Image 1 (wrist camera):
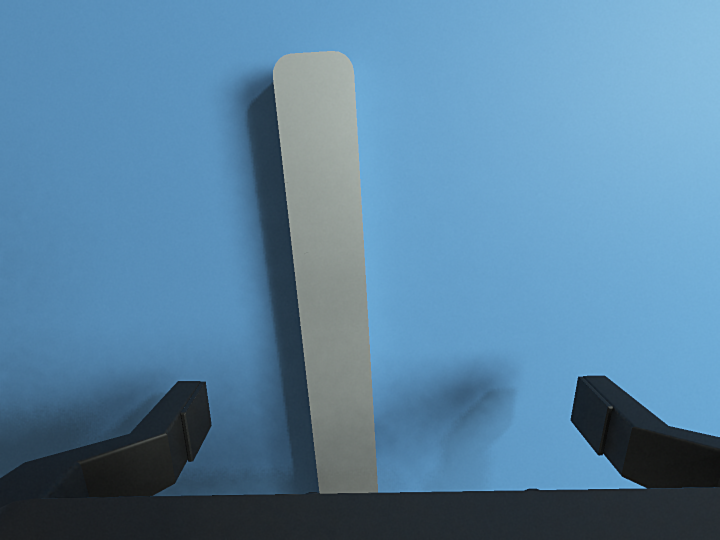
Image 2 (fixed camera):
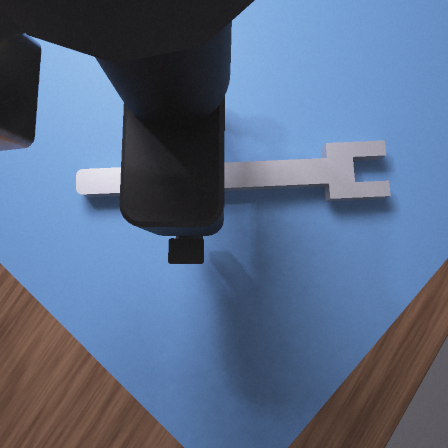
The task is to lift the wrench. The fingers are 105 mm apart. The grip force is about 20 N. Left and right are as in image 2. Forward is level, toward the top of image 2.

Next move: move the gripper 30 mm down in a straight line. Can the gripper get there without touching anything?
No.
